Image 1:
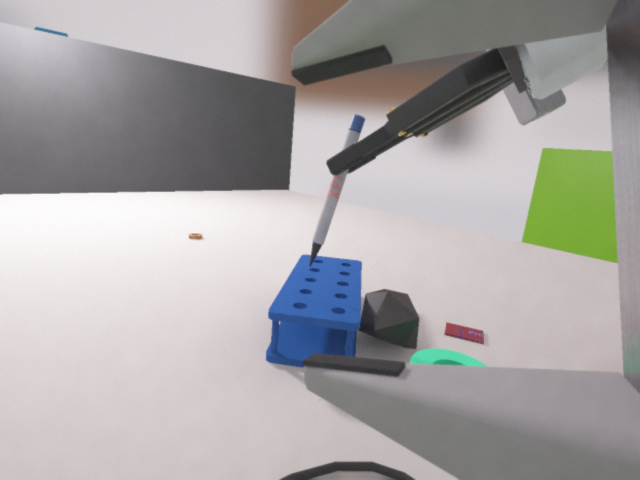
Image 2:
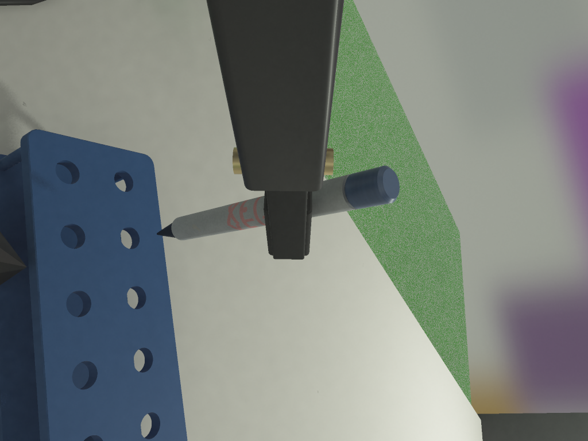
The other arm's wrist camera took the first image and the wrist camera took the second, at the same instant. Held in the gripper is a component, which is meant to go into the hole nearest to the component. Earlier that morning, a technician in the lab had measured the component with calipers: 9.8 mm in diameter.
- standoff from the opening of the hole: 20 mm
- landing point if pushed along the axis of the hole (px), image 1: (307, 290)
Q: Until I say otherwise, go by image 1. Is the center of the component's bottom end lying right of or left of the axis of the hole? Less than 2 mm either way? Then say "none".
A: none
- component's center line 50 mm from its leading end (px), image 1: (329, 205)
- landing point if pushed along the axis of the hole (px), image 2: (128, 243)
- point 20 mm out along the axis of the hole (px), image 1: (307, 267)
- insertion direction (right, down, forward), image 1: [-0.08, 0.97, 0.25]
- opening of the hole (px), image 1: (305, 291)
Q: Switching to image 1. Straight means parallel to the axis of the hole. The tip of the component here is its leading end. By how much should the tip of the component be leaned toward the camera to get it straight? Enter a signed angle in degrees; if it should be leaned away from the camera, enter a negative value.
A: -5°
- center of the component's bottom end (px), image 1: (309, 266)
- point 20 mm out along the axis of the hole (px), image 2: (159, 228)
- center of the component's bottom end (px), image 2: (157, 233)
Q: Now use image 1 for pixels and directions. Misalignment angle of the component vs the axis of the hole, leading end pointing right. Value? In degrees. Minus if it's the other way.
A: -13
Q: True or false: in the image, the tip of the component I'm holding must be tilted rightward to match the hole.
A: True
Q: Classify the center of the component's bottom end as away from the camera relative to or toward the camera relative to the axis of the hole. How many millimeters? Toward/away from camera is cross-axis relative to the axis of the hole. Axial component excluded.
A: away, 2 mm
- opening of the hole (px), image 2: (130, 237)
